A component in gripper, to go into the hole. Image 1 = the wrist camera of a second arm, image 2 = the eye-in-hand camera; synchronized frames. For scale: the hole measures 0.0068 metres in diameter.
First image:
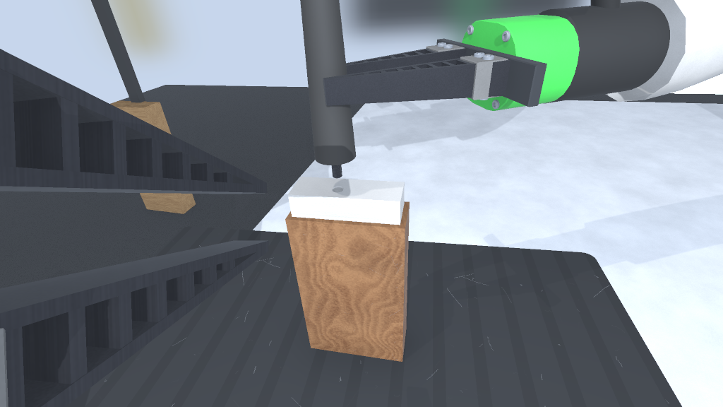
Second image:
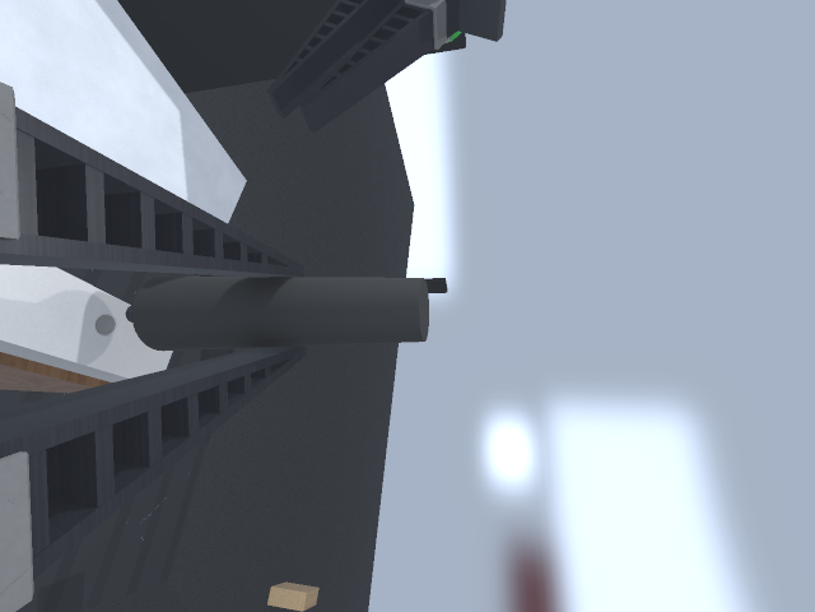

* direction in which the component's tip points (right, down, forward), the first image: [0.05, 0.84, 0.53]
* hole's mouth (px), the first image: [337, 189]
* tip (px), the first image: [337, 176]
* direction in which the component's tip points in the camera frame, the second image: [-0.98, 0.02, 0.21]
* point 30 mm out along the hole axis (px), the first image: [333, 144]

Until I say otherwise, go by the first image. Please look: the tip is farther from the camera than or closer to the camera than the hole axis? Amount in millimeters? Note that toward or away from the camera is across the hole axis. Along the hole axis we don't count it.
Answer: closer, 3.6 mm

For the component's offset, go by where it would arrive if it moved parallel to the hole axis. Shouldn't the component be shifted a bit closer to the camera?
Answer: No
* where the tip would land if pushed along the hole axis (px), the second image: [106, 314]
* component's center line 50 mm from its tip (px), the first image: [328, 91]
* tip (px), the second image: [133, 313]
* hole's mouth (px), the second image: [106, 324]
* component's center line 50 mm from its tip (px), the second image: [269, 311]
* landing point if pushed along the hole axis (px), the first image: [339, 192]
